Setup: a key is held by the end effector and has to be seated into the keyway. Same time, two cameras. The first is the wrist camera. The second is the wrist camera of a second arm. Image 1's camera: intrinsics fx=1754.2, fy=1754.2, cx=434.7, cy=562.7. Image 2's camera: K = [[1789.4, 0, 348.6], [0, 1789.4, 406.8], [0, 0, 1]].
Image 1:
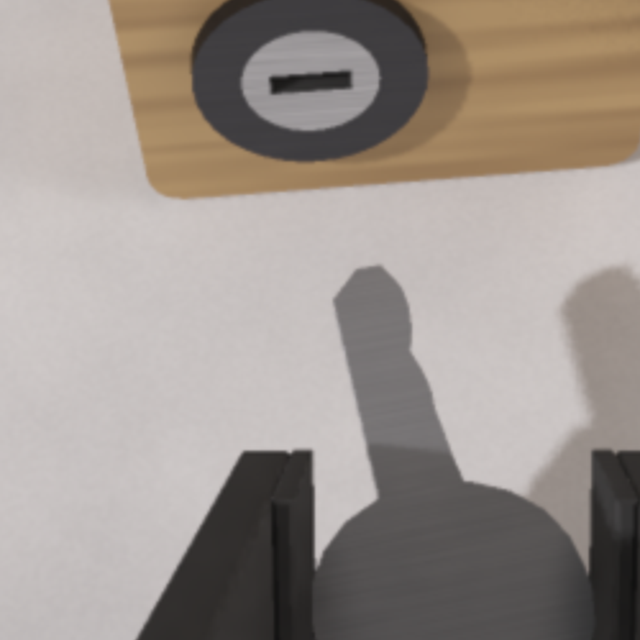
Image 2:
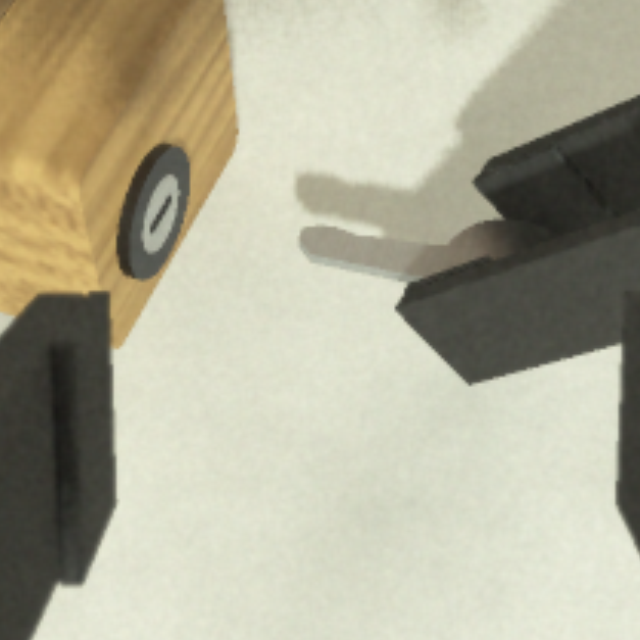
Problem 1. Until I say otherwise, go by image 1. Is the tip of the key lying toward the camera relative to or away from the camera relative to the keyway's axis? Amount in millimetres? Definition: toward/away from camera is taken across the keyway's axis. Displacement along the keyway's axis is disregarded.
away, 0.2 mm
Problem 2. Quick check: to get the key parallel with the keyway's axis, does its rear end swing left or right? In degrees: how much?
left, 6.6°
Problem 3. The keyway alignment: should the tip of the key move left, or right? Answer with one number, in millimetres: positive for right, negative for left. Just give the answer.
-3.9
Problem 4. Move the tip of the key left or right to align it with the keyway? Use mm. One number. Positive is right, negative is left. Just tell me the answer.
-3.9
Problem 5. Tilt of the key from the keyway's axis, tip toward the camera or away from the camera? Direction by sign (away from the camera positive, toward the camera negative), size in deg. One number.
-1.2
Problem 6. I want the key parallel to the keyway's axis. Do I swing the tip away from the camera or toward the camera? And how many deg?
away, 1.2°
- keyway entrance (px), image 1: [311, 82]
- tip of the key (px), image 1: [369, 273]
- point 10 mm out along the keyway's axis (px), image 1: [317, 157]
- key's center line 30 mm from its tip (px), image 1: [435, 545]
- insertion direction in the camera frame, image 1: [-0.10, -0.88, 0.47]
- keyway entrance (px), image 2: [160, 214]
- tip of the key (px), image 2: [300, 237]
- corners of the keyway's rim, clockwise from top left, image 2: [170, 191], [171, 201], [151, 236], [149, 226]
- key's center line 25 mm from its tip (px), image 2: [441, 266]
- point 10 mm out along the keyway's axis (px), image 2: [213, 229]
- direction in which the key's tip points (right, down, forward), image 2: [-0.97, -0.21, 0.15]
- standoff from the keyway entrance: 24.7 mm
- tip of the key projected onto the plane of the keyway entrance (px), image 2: [170, 198]
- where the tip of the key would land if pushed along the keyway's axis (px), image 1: [349, 80]
